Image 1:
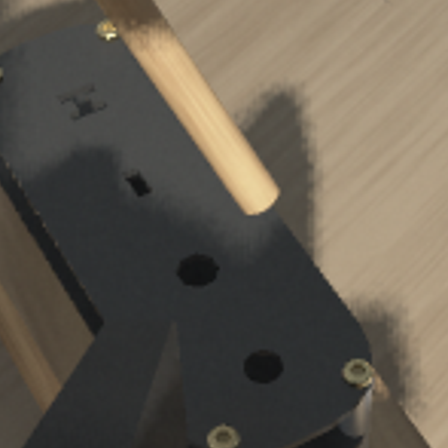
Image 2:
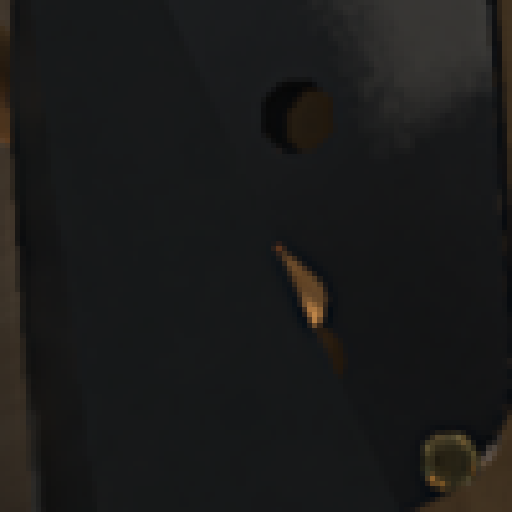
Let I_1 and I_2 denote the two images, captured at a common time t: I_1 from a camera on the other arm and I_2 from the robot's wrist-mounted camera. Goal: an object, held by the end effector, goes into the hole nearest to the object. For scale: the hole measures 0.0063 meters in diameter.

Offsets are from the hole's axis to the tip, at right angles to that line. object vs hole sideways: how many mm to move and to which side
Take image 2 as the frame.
3.6 mm, left
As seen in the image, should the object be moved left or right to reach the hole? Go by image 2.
Left
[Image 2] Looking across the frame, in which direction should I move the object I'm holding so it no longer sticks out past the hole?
To the left.
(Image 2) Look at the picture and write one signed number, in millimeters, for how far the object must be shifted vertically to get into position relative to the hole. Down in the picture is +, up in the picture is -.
+5.6 mm
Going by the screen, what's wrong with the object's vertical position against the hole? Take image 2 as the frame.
It's high
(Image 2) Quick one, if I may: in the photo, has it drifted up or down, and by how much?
Up, 5.6 mm
